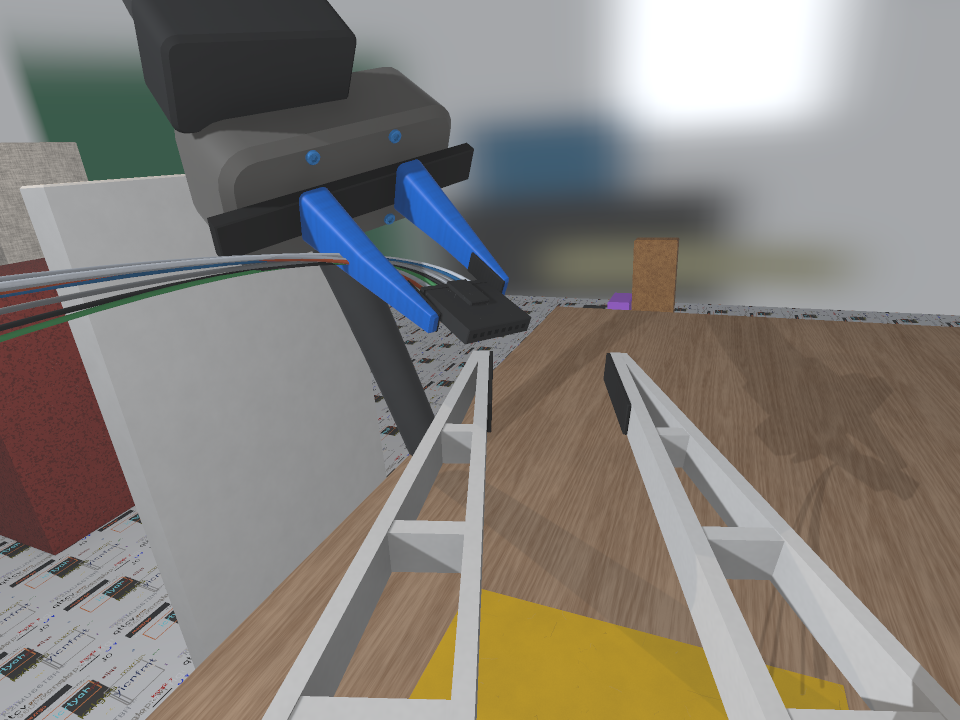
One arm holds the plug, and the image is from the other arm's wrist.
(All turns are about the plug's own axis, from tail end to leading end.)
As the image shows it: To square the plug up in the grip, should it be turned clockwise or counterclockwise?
Counterclockwise
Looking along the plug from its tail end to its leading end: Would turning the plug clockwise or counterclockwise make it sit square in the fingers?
Clockwise
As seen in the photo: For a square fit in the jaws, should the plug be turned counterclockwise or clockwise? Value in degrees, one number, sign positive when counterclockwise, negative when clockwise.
14
